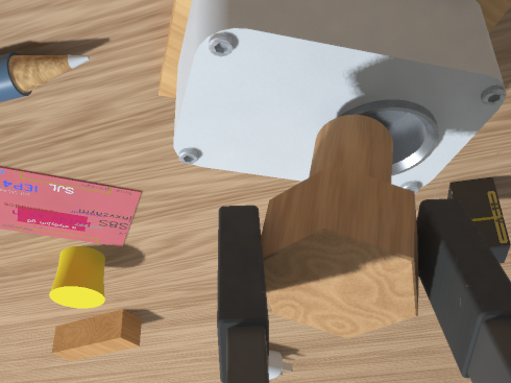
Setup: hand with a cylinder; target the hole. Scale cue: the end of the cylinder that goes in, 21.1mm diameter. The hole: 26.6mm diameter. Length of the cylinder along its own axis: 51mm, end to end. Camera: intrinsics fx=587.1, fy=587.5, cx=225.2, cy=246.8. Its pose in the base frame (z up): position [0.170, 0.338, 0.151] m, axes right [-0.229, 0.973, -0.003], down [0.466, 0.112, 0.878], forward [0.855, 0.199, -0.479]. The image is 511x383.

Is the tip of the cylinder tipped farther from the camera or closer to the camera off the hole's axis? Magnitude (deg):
15° farther

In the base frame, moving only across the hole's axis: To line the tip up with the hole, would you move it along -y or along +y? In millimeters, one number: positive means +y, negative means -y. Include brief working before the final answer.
Move right ≈ 7.2 mm, along [-0.50, 0.87, 0.00]
Move farther from the camera ≈ 10.6 mm, along [0.87, 0.50, 0.00]
y: 7.2 × 0.87 + 10.6 × 0.5 = 11.6 mm
So: 11.6

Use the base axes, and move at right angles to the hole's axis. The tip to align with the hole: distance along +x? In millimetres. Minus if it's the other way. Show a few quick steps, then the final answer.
Move right ≈ 7.2 mm, along [-0.50, 0.87, 0.00]
Move farther from the camera ≈ 10.6 mm, along [0.87, 0.50, 0.00]
x: 7.2 × -0.5 + 10.6 × 0.87 = 5.6 mm
So: 5.6

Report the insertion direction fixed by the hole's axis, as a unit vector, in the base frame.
[0.00, 0.00, -1.00]

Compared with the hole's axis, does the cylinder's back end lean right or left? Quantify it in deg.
8° left

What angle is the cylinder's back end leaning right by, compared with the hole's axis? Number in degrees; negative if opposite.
-8

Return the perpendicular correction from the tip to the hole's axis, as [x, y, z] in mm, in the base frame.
[5.6, 11.5, 0.0]

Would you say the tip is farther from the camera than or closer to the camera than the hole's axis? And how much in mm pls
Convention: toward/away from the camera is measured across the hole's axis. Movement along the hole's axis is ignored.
10.6 mm closer

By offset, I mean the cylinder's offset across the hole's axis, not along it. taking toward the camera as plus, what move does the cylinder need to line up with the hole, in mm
-10.6 mm

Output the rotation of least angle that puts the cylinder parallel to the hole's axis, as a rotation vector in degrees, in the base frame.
[-15, 9, 0]

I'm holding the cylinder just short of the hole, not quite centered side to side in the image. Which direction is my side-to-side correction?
Rightward.

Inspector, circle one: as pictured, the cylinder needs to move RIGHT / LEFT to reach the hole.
Right

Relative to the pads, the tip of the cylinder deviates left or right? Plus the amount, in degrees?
13° right
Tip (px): (353, 146)
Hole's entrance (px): (379, 146)
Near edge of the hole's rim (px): (376, 117)
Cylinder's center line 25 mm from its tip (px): (346, 209)
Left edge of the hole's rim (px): (334, 154)
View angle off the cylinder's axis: 39°
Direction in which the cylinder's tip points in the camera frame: [0.21, -0.74, 0.64]
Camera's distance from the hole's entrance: 18.0 cm
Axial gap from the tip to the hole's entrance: 6.5 mm
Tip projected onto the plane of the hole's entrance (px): (351, 128)
